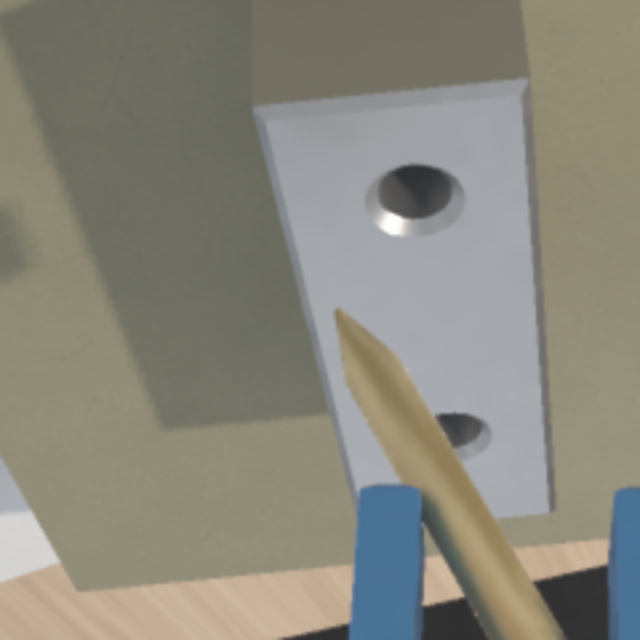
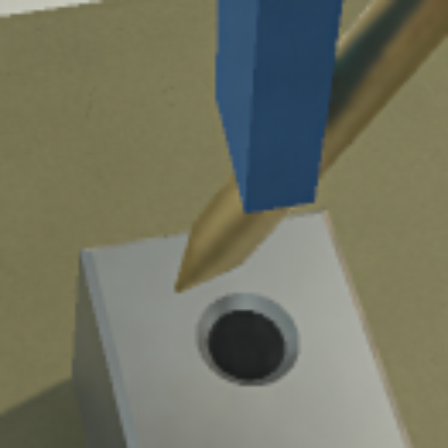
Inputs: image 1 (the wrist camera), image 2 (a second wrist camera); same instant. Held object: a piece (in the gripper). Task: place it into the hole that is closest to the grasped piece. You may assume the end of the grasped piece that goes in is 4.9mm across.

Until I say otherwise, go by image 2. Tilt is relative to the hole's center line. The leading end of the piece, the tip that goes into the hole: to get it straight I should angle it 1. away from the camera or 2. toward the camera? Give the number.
1

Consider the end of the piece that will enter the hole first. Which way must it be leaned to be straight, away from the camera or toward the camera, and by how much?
Away from the camera, 10°

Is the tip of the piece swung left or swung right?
It's swung left.

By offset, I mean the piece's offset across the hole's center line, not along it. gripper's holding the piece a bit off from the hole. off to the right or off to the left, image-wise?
to the left

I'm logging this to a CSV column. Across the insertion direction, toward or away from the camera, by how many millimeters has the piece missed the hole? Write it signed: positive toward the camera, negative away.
3.4

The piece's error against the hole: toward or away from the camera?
Toward
